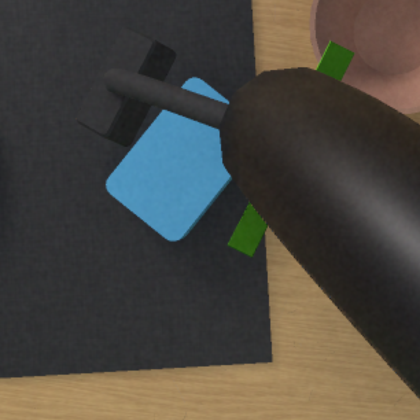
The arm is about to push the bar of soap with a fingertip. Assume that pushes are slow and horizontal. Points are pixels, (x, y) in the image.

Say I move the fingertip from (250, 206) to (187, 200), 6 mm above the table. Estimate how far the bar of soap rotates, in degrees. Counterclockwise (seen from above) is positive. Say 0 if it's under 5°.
-20
